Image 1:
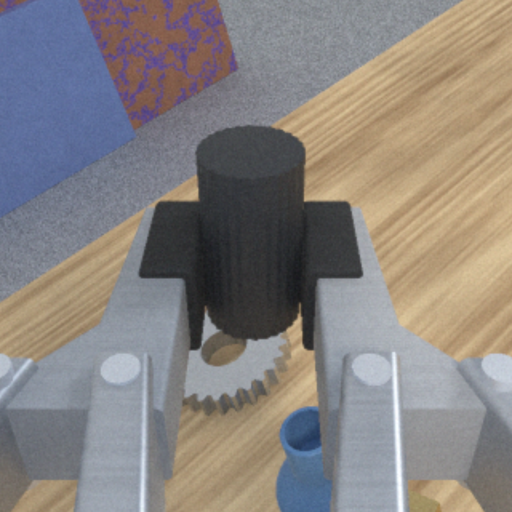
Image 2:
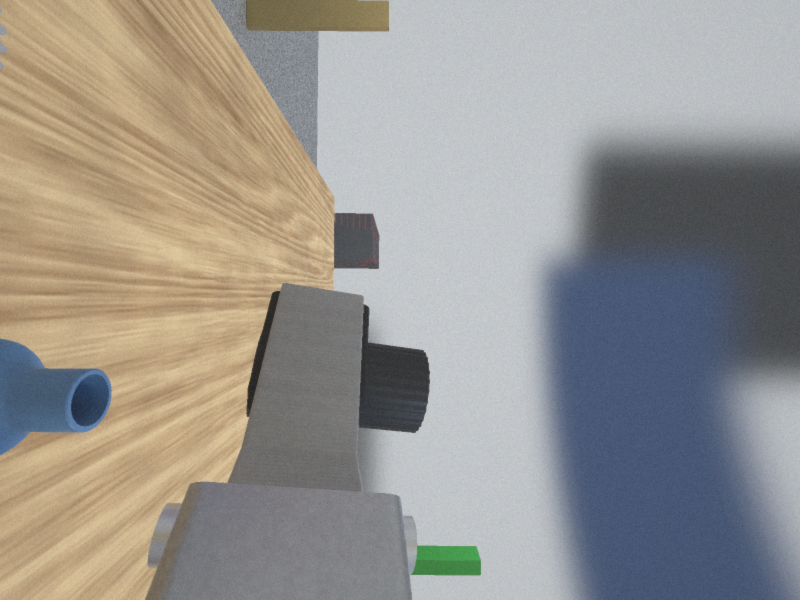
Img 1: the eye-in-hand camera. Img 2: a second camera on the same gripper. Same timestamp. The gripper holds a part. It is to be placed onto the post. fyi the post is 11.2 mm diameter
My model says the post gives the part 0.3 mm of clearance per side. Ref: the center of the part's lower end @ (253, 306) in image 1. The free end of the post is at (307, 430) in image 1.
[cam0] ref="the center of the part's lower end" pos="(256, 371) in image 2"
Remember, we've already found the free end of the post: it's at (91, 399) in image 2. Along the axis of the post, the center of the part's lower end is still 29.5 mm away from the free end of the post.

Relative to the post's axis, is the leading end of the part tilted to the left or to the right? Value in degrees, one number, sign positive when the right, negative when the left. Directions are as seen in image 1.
-14

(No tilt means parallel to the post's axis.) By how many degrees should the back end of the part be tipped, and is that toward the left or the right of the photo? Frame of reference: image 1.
14°, toward the left.

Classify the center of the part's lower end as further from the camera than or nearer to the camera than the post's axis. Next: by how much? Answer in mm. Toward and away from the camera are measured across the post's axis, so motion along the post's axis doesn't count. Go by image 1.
further, 5.0 mm

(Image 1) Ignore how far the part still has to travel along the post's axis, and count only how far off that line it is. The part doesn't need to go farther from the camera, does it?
No, it doesn't.
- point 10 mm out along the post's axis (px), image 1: (295, 396)
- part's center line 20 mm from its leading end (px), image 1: (251, 210)
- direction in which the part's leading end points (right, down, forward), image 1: [0.00, 0.83, 0.56]
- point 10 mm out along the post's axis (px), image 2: (146, 400)
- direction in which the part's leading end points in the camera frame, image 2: [-0.97, -0.16, -0.20]
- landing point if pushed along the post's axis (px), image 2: (95, 370)
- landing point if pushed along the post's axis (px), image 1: (293, 412)
